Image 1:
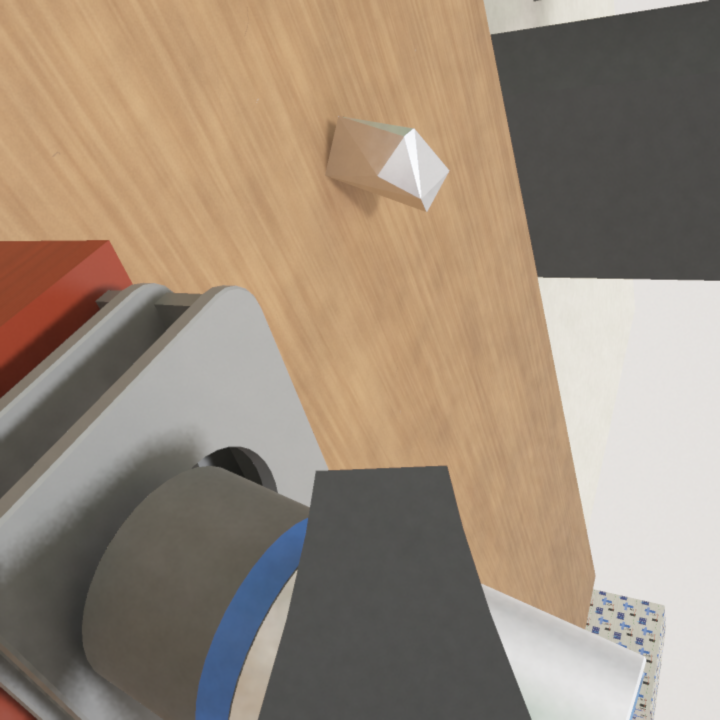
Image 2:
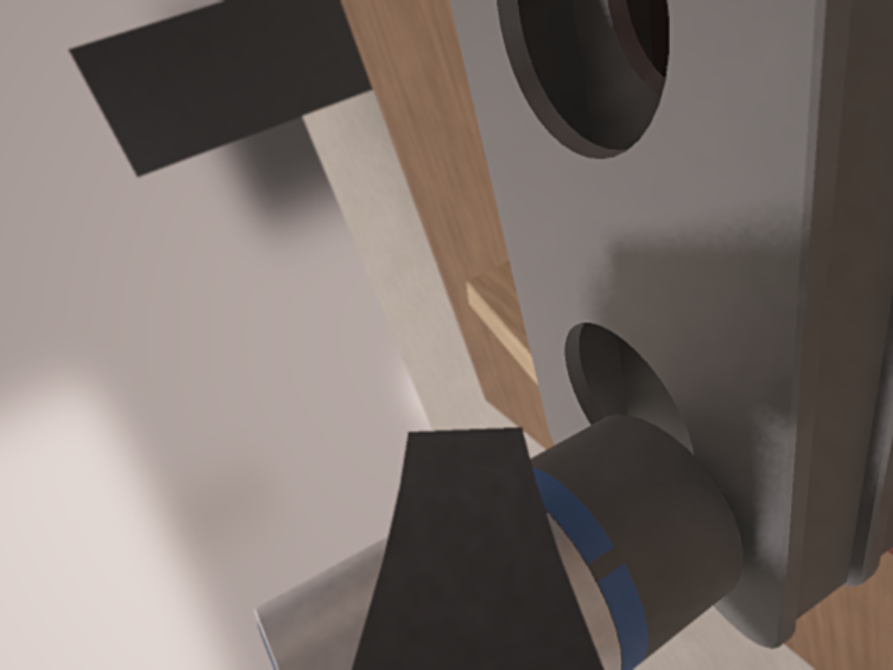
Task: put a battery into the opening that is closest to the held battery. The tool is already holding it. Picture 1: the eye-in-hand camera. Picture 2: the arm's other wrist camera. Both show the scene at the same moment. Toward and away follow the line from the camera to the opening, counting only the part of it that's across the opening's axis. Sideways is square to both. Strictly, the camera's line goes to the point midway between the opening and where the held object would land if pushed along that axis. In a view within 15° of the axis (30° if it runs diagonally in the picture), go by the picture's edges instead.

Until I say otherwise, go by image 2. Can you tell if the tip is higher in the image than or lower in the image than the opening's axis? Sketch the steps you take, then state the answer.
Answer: Tip at x=656, y=503, opening at x=622, y=408
Gap along the axis ≈ 3.4 mm
Pushed straight in, it lands at x=675, y=491
Its miss has a component of 98.9 px toward the bottom of the picture
Scale that way ≈ 7.71 px/mm
Offset = 98.9 / 7.71 = 12.8 mm
Answer: Lower
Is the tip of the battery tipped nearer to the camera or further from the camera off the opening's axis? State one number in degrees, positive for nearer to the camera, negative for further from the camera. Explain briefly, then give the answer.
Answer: If it were straight, the battery would be seen about 67° from end-on
It's seen about 56° from end-on
Its tail end leans 67 - 56 = 11° nearer to the camera, so its tip points further from the camera
Answer: -11
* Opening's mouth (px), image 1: x=222, y=543
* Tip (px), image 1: x=173, y=570
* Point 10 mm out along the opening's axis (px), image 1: x=282, y=559
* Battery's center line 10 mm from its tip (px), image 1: x=238, y=606
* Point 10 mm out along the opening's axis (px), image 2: x=563, y=442
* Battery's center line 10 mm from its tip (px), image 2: x=600, y=540
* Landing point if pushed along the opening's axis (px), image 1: x=152, y=563
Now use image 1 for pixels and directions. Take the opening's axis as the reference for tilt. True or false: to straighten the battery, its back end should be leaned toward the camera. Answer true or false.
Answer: true
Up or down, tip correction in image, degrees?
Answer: Down 10°
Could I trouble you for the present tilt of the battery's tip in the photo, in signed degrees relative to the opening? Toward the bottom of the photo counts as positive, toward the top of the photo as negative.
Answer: -10°
